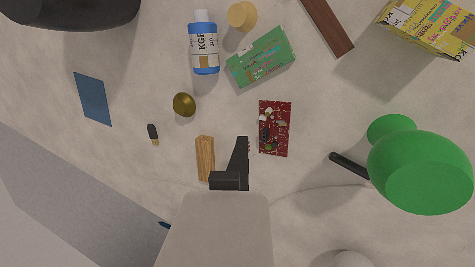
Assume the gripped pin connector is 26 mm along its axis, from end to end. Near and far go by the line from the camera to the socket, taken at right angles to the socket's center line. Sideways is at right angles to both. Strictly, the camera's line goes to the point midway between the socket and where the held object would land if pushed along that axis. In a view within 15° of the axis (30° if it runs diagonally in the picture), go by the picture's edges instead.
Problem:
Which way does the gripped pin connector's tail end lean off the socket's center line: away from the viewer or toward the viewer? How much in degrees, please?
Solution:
Hard to tell from this view: somewhere between 20° toward and 29° away. A closer look or another angle would help.
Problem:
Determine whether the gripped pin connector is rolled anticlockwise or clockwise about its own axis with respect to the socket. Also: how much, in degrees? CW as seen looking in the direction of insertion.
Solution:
Can't tell exactly from this view: probably between 7° clockwise and 23° anticlockwise. I'd look again from closer, or from another side.
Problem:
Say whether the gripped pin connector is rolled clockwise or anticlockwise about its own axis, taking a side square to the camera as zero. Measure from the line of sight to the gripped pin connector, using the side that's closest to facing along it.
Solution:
anticlockwise
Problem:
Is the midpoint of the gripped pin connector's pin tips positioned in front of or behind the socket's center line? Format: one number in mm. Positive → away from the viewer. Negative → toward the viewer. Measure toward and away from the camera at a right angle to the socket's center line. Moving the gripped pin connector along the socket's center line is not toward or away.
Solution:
-1.6
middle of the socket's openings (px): (263, 137)
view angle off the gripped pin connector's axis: 35°
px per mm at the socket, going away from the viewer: 0.7
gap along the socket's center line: 36.2 mm
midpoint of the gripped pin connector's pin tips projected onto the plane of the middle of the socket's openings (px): (258, 132)
